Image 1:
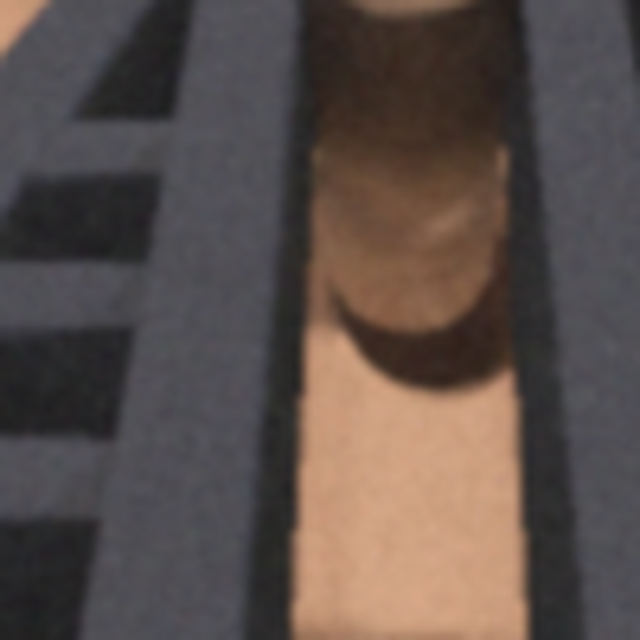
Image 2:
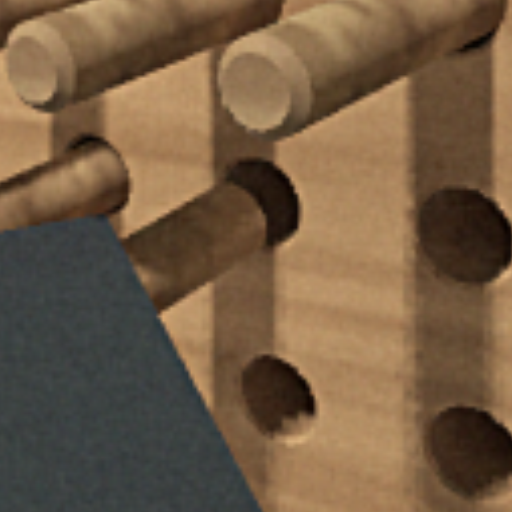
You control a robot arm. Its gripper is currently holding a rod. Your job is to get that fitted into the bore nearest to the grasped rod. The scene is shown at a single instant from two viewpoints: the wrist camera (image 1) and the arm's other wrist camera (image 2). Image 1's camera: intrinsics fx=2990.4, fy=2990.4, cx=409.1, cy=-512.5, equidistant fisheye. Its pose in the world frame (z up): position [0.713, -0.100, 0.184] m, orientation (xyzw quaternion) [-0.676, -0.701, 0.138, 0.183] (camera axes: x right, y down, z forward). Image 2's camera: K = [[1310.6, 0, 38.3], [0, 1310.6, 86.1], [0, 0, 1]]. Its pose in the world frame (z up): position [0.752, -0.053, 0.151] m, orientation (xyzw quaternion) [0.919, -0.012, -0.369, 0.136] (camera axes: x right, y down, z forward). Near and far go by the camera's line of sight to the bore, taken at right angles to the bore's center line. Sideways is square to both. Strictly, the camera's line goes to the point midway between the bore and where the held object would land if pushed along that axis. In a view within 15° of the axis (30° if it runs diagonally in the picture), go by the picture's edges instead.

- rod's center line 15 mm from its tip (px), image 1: (409, 142)
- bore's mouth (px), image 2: (258, 204)
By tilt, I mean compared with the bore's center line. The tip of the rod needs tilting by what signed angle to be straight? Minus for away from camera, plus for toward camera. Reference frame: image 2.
-6°
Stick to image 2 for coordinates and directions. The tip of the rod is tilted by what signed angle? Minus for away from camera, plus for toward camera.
+6°
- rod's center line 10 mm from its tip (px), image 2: (164, 262)
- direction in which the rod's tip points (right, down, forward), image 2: [0.72, -0.32, 0.62]
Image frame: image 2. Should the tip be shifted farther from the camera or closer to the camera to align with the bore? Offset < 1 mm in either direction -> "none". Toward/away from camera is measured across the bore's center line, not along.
closer
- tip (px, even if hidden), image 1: (409, 258)
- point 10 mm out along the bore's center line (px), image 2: (187, 244)
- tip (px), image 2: (242, 214)
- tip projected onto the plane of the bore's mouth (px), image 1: (408, 260)
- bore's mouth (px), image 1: (434, 296)
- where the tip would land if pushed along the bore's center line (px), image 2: (244, 213)
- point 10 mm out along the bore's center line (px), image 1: (455, 247)
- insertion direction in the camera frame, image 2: [0.68, -0.26, 0.69]
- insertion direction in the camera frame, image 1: [-0.07, 0.44, 0.89]
